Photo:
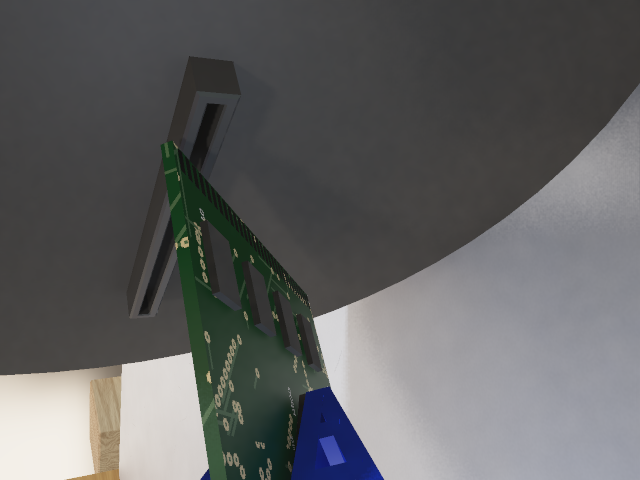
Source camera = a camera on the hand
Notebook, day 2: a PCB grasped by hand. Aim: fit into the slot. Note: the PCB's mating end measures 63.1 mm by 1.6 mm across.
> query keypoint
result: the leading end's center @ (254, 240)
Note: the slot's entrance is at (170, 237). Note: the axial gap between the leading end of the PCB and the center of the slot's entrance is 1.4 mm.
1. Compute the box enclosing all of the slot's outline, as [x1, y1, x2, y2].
[139, 108, 223, 314]

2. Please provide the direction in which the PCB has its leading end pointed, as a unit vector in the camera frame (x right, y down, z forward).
[-0.24, -0.86, 0.45]

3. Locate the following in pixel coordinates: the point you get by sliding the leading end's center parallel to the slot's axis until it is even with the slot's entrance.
(252, 233)

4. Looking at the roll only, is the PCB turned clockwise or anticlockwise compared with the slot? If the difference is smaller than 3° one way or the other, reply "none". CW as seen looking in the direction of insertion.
anticlockwise

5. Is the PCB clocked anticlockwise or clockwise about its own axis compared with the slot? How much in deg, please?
37.6° anticlockwise

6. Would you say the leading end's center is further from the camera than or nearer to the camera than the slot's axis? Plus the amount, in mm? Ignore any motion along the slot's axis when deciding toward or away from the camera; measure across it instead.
4 mm further

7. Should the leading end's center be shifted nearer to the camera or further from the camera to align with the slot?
nearer

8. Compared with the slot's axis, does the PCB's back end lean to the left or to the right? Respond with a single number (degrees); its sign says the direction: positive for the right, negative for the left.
-0.4

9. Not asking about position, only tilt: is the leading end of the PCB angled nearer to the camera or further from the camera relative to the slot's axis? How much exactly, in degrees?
0.5° further

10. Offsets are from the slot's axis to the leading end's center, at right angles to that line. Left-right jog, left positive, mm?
14 mm
